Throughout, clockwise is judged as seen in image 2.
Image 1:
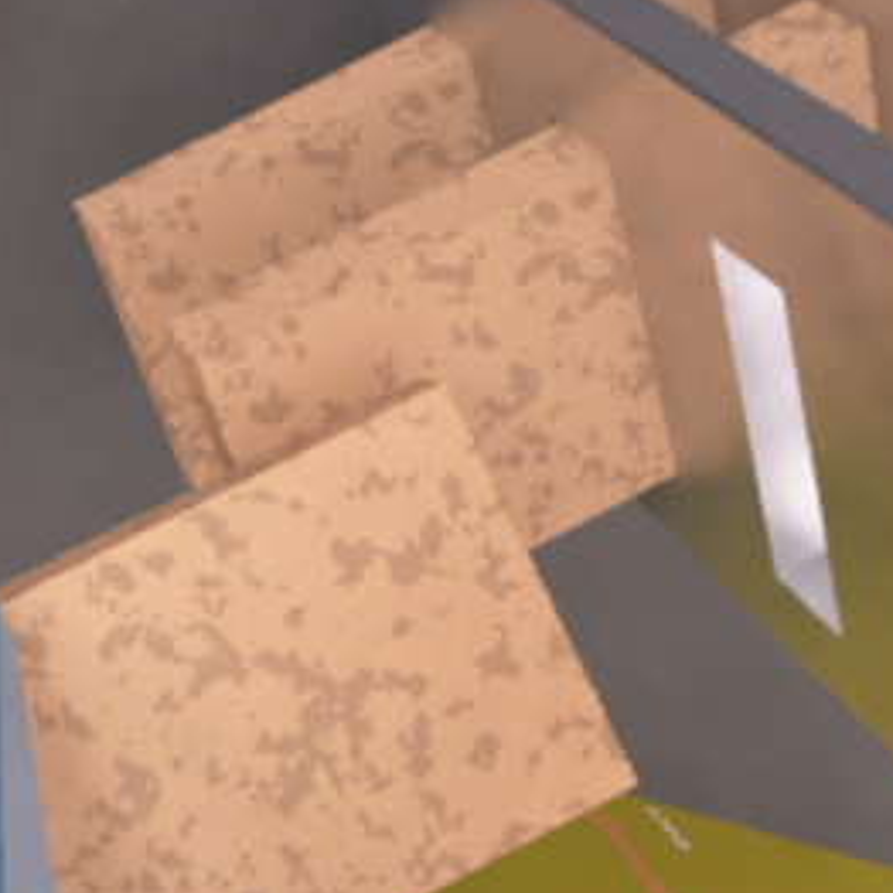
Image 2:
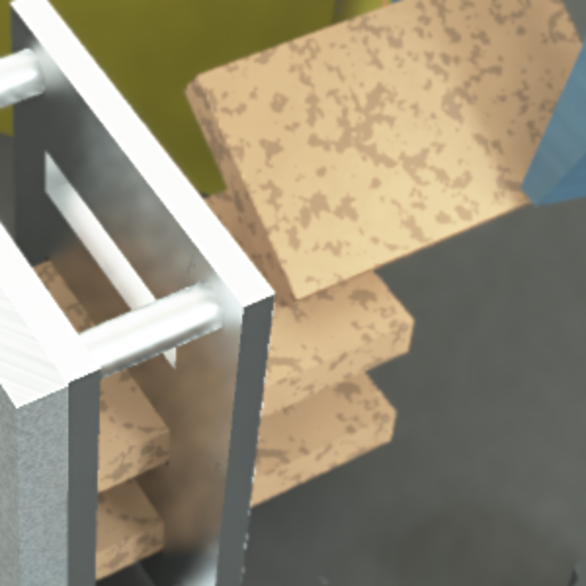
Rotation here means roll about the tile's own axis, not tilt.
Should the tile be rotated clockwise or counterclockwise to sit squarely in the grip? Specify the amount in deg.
31° counterclockwise

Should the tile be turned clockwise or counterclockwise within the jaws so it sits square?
counterclockwise
